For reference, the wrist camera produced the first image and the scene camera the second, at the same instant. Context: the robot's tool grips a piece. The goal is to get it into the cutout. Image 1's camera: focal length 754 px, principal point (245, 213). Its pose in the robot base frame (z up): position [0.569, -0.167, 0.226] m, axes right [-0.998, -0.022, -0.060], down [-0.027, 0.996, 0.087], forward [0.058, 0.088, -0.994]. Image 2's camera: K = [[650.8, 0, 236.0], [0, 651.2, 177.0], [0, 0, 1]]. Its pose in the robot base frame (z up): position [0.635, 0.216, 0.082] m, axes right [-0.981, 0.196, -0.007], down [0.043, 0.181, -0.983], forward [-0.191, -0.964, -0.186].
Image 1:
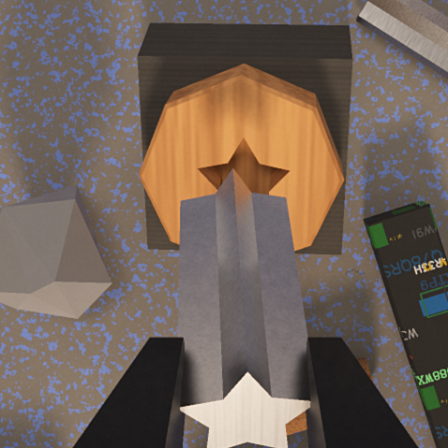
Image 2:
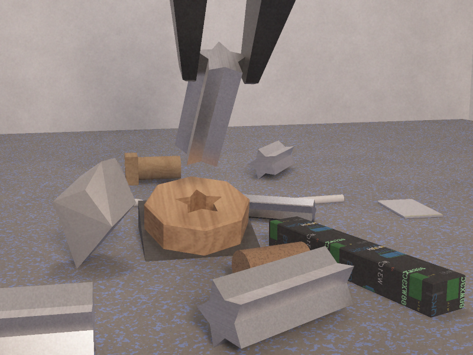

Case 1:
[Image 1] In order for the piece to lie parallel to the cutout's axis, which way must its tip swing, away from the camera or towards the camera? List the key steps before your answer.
Tip at (233, 212)
50 mm back along its center line: (243, 359)
If it were straight, that would be at (214, 306)
The difference has a component of 53.3 px away from the camera
At about 4.08 px/mm, that's 53.3 / 4.08 = 13.1 mm
Its back end leans asin(13.1 / 50) = 15° that way, so its tip points towards the camera
Answer: away
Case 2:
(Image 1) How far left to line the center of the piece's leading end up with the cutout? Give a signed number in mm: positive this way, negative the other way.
-1.2
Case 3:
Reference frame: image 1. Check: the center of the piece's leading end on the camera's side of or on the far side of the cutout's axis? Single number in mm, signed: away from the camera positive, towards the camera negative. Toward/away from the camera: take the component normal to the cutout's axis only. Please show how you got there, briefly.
Image 1: tip at (233, 212), cutout at (243, 183)
Image 2: tip at (199, 151), cutout at (199, 201)
Let g be the gap along the axis, d the offset away from image 1's camera, and s the offset to the right in image 1
s ≈ -1.2 mm
In image 1 it looks 7.9 mm out along the axis: 0.36 g + 0.93 d + 0.01 s = 7.9
In image 2 it looks 28.5 mm out along the axis: 0.86 g - 0.51 d - 0.01 s = 28.5
Solving: g = 31.0 mm, d = -3.5 mm
Answer: -3.5
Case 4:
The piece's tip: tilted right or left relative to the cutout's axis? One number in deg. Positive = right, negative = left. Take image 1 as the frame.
-10
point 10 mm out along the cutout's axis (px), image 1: (241, 195)
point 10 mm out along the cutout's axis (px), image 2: (200, 186)
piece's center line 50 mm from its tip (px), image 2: (216, 81)
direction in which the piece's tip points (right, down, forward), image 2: [-0.22, 0.71, 0.67]
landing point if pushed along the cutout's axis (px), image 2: (198, 198)
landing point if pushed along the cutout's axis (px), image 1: (241, 172)
